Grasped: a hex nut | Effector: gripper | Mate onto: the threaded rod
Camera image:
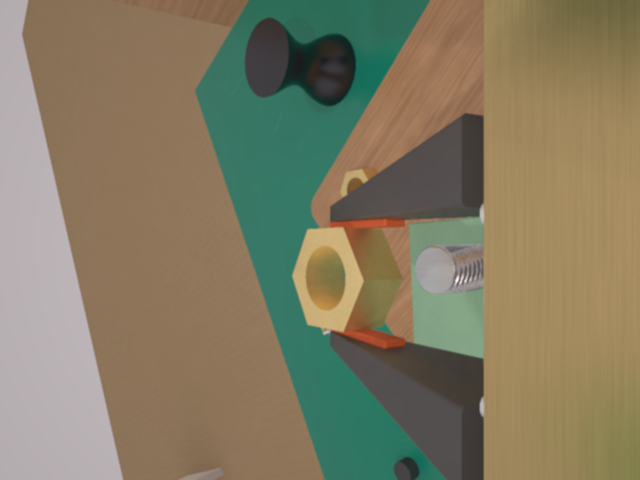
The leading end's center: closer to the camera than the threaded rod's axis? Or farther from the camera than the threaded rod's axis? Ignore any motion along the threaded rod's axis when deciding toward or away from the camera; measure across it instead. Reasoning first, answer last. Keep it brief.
Leading end at (363, 276), threaded rod at (433, 270)
Gap along the axis ≈ 38.6 mm
Pushed straight on, it lands at (432, 271)
Its miss has a component of 1.5 px farther from the camera
Scale that way ≈ 2.1 px/mm
Offset = 1.5 / 2.1 = 0.7 mm
Final answer: Farther

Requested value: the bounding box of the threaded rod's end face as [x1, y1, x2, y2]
[415, 247, 453, 293]

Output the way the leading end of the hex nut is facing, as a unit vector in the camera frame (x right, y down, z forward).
[0.79, 0.01, 0.61]

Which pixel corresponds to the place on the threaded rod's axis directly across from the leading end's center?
(365, 274)

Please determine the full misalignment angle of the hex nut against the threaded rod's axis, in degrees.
3°
